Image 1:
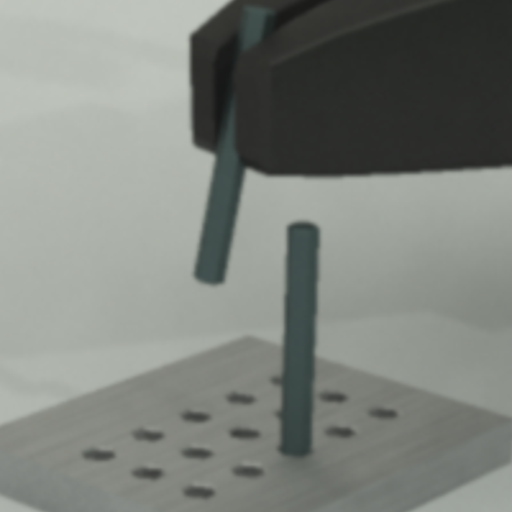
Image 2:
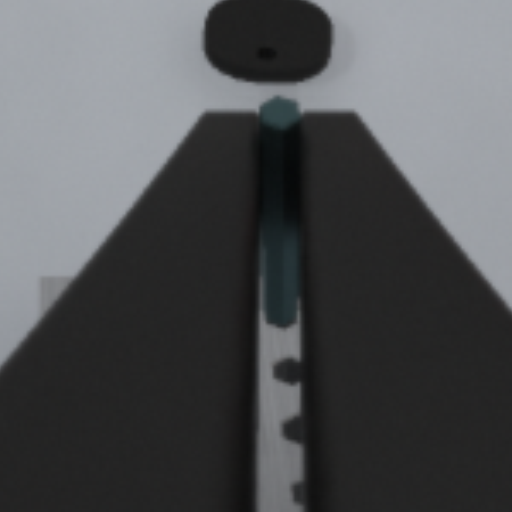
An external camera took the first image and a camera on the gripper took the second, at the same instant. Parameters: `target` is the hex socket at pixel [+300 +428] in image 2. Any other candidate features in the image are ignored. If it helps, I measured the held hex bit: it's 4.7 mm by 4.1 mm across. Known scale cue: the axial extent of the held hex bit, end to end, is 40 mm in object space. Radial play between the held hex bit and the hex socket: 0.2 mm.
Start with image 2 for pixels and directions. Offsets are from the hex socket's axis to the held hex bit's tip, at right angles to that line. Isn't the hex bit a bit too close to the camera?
No

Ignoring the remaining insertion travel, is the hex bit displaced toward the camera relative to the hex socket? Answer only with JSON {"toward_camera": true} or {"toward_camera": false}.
{"toward_camera": false}

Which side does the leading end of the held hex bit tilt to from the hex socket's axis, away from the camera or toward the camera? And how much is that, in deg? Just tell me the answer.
away, 10°

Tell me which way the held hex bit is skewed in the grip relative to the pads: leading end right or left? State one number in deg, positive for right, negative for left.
0

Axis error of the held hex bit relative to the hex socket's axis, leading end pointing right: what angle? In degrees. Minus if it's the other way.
3

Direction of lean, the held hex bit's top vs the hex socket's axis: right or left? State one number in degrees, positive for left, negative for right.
3

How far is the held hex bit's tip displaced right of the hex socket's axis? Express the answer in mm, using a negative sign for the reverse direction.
-4

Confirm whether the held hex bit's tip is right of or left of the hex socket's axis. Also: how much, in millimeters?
left, 4 mm
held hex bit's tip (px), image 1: (208, 281)
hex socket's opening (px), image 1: (196, 415)
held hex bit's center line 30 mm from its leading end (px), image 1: (247, 77)
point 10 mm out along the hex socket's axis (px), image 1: (197, 353)
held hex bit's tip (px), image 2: (279, 311)
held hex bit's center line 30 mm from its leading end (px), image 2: (279, 167)
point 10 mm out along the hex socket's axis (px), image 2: (305, 385)
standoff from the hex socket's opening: 23 mm
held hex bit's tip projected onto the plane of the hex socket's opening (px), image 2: (269, 416)
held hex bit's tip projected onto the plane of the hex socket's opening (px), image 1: (205, 426)
